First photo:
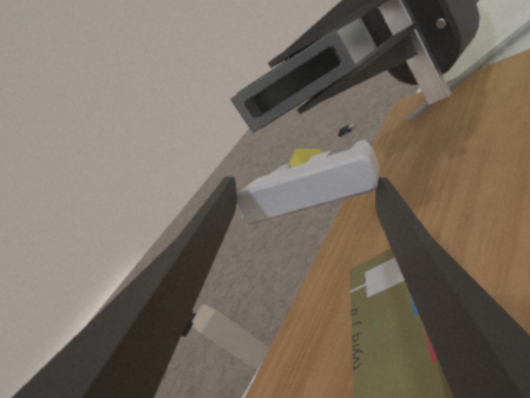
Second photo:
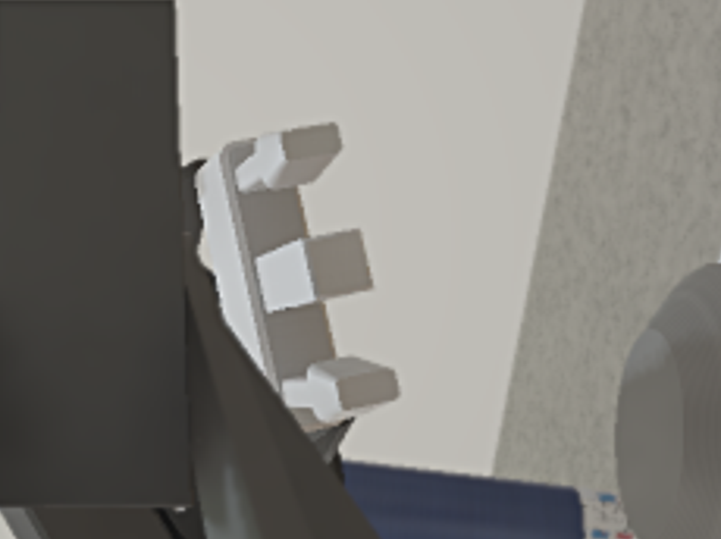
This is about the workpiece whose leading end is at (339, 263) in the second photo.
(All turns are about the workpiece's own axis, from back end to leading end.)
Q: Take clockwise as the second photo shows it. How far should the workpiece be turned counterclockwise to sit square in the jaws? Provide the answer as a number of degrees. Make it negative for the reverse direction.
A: +21

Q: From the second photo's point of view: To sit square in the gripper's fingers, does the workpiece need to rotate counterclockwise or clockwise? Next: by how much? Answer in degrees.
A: 21 degrees counterclockwise

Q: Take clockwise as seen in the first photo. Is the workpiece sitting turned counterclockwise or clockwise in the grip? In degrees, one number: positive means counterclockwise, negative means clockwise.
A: +21

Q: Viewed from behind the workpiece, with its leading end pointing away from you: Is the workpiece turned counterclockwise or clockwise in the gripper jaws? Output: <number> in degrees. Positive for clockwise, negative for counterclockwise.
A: -21
